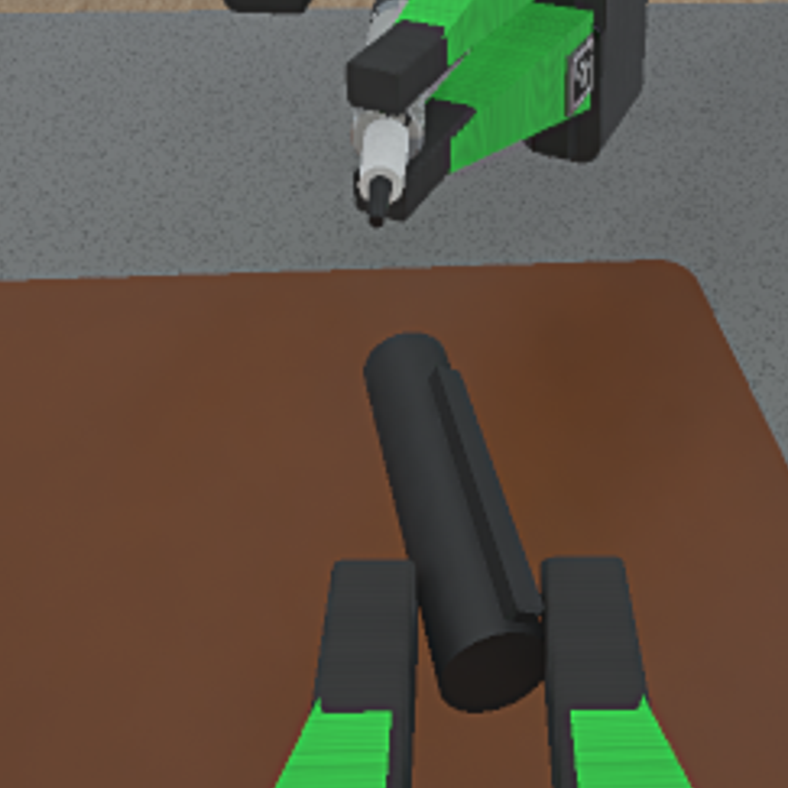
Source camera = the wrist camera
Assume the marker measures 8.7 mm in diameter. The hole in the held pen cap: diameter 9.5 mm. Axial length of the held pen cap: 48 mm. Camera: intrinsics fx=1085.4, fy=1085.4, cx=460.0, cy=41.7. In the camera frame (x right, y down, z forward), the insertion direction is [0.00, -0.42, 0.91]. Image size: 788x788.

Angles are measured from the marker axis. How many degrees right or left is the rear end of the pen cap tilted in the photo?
14° right.

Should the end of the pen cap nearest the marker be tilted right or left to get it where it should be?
right

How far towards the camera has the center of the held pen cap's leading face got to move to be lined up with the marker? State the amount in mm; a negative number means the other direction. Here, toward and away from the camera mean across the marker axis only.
4.0

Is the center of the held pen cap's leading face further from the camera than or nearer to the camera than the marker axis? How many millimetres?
4.0 mm further

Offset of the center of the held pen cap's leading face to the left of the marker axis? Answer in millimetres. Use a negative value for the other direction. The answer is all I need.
-6.5

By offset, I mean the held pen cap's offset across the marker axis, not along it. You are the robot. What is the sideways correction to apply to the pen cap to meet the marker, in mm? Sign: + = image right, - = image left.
-6.5 mm
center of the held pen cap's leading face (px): (405, 364)
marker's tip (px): (376, 221)
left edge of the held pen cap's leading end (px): (363, 368)
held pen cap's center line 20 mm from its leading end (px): (435, 470)
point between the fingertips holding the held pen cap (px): (478, 596)
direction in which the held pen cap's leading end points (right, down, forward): [-0.24, -0.42, 0.88]
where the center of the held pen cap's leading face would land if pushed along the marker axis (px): (413, 244)
